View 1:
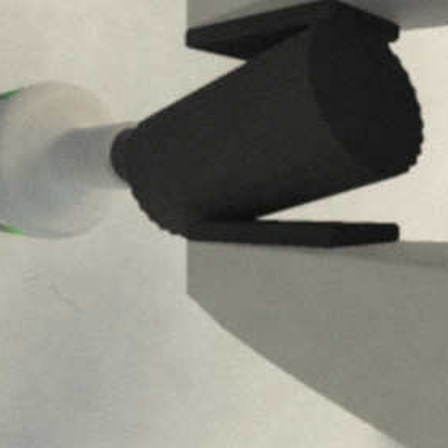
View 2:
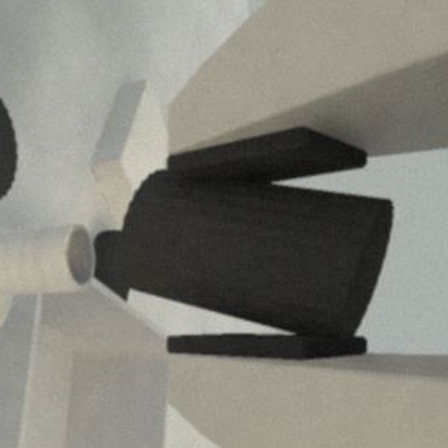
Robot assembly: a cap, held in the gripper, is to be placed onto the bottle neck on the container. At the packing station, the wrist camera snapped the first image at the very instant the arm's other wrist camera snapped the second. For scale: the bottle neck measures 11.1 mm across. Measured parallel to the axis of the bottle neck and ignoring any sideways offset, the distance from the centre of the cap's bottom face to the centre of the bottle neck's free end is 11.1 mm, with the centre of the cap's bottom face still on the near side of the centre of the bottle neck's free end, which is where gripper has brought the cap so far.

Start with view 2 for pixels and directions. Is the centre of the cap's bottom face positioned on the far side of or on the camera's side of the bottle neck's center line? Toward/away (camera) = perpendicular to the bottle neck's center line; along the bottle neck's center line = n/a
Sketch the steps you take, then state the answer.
View 2: leading end at [150, 231], bottle neck at [80, 257]
View 1: leading end at [175, 174], bottle neck at [133, 155]
Let g be the gap along the axis, d the offset away from view 2's camera, and s the offset downward in view 2
s ≈ -3.2 mm
In view 2 it looks 10.6 mm out along the axis: 0.9 g + 0.43 d + 0.01 s = 10.6
In view 1 it looks 5.8 mm out along the axis: 0.6 g - 0.8 d - 0.03 s = 5.8
Solving: g = 11.2 mm, d = 1.3 mm
So: far side
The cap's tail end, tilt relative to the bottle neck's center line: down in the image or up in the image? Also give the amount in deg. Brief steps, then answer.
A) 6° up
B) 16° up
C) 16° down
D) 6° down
Leading end at [150, 231]
20 mm back along its center line: [288, 259]
If it were straight, that would be at [296, 217]
The difference has a component of 41.1 px down in the image
At about 7.51 px/mm, that's 41.1 / 7.51 = 5.5 mm
Its tail end leans asin(5.5 / 20) = 16° that way, so its leading end points up in the image
So: C
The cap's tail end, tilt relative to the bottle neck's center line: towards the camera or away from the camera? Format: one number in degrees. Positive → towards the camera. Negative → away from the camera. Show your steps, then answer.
If it were straight, the cap would be seen about 70° from end-on
It's seen about 65° from end-on
Its tail end leans 70 - 65 = 5° towards the camera, so its leading end points away from the camera
So: 5
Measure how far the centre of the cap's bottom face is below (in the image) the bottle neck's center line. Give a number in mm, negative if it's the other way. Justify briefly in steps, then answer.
Leading end at [150, 231], bottle neck at [80, 257]
Gap along the axis ≈ 11.1 mm
Pushed straight on, it lands at [83, 237]
Its miss has a component of 19.5 px up in the image
Scale that way ≈ 6.16 px/mm
Offset = 19.5 / 6.16 = 3.2 mm
So: -3.2
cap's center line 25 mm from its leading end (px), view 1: [331, 109]
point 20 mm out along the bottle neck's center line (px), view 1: [226, 149]
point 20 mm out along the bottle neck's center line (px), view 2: [208, 247]
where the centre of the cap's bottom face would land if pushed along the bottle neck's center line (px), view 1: [128, 176]
